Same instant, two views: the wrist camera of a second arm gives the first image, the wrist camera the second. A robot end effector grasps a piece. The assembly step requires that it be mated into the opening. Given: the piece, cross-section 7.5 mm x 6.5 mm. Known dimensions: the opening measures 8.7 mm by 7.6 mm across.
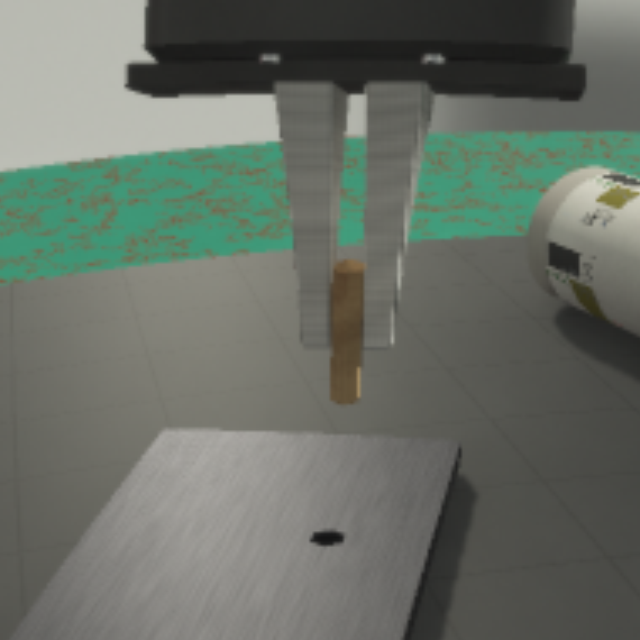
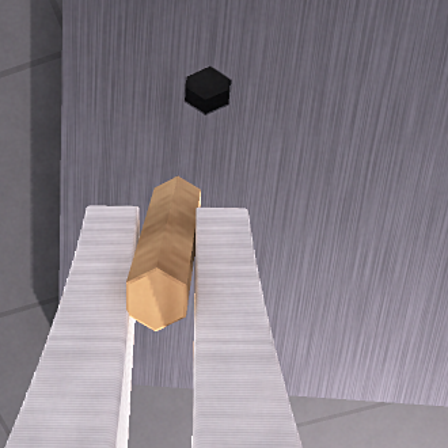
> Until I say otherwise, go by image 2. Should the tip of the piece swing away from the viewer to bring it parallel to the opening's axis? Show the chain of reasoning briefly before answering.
If it were straight, the piece would be seen about 28° from end-on
It's seen about 19° from end-on
Its back end leans 28 - 19 = 9° toward the viewer, so its tip points away from the viewer
Answer: No
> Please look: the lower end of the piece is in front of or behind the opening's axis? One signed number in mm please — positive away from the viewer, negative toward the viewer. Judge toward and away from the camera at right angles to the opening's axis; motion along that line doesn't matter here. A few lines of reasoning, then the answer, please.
Image 2: tip at (177, 201), opening at (207, 90)
Image 1: tip at (345, 397), opening at (327, 538)
Let g be the gap along the axis, d the offset away from image 2's camera, and s the offset to the right in image 2
s ≈ -4.4 mm
In image 2 it looks 15.2 mm out along the axis: 0.37 g + 0.93 d + 0.03 s = 15.2
In image 1 it looks 32.5 mm out along the axis: 0.89 g + 0.45 d + 0.06 s = 32.5
Solving: g = 35.6 mm, d = 2.3 mm
Answer: 2.3
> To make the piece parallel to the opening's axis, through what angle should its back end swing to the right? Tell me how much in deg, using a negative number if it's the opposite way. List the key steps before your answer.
Tip at (177, 201)
30 mm back along its center line: (159, 285)
If it were straight, that would be at (172, 325)
The difference has a component of 12.8 px to the left
At about 8.87 px/mm, that's 12.8 / 8.87 = 1.4 mm
Its back end leans asin(1.4 / 30) = 3° that way, so its tip points to the right
Answer: 3
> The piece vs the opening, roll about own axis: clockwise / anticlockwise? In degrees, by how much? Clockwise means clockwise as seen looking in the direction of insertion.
4° anticlockwise
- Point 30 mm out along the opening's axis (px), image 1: (325, 423)
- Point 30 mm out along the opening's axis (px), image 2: (208, 168)
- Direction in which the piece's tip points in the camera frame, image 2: [0.07, -0.34, 0.94]
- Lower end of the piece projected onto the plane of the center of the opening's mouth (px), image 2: (181, 103)
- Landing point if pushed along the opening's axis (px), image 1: (347, 533)
